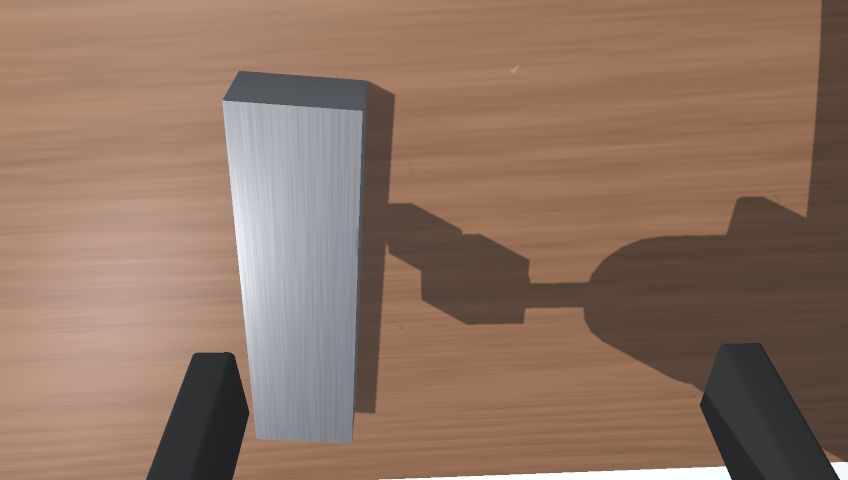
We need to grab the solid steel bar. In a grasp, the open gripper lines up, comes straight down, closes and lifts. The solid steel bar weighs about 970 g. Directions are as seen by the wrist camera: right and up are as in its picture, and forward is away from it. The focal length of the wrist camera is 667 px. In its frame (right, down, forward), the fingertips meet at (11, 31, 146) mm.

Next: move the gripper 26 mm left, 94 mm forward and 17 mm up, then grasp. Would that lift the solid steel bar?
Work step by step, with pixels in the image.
Open fingertips: (242, 279) and (524, 274)
Their height above the table: 7 mm
Way in: clear.
The fingers overlap it by 15 mm from their tips.
Width at the pads: 38 mm
Once gripped, the pads press on it head-on.
Weight: about 970 g
Center of mass: (304, 285), 1 mm horizontally from the middle of where it's gripped
The pads can hold that.
Answer: Yes.

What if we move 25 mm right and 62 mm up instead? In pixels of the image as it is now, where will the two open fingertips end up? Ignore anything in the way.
(357, 102) and (822, 93)

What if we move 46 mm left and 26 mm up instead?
(31, 267) and (495, 259)
